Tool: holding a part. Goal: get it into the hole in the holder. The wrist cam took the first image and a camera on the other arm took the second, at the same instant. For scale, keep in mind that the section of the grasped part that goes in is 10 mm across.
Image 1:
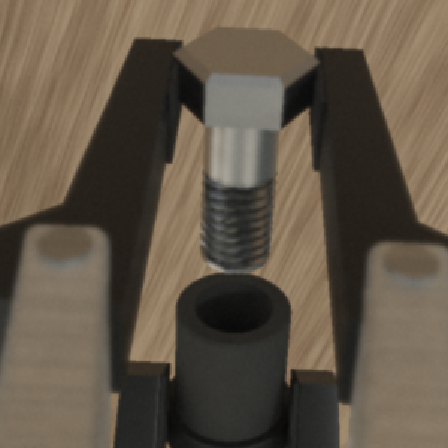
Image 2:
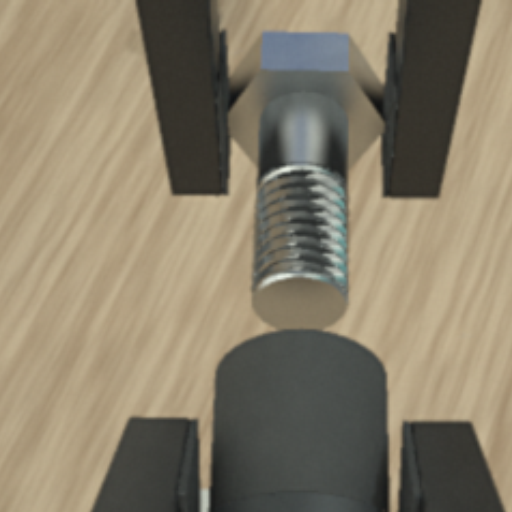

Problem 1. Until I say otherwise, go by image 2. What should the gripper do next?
It's lined up and straight, so slide it straight in.
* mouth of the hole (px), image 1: (233, 306)
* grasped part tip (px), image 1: (234, 253)
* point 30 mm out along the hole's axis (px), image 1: (242, 121)
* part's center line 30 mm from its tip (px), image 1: (246, 55)
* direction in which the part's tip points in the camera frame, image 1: [-0.05, 0.87, 0.49]
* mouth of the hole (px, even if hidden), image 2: (301, 378)
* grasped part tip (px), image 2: (299, 305)
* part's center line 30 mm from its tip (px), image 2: (304, 86)
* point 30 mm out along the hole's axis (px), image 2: (303, 144)
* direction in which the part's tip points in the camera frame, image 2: [-0.01, 0.88, -0.48]
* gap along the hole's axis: 9.0 mm
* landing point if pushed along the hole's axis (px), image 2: (298, 380)
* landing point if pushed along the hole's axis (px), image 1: (232, 304)
